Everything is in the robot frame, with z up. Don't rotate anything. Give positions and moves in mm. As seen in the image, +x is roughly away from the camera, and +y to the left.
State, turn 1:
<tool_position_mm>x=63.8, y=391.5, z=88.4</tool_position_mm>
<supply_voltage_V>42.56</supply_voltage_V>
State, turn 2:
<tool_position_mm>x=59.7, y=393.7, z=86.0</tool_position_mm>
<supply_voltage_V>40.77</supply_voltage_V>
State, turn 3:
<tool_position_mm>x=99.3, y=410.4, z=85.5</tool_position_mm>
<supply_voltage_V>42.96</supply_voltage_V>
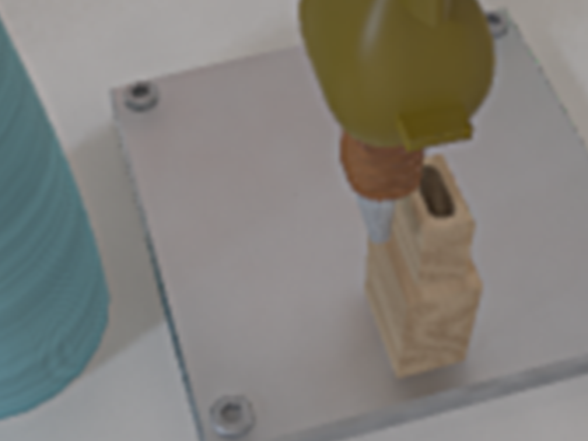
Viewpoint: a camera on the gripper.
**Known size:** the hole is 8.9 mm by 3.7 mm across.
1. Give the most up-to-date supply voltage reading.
42.96 V
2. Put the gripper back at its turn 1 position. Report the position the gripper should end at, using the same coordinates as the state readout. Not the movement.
x=63.8, y=391.5, z=88.4
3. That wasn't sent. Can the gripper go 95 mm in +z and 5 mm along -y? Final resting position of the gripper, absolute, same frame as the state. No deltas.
x=99.3, y=405.4, z=180.5
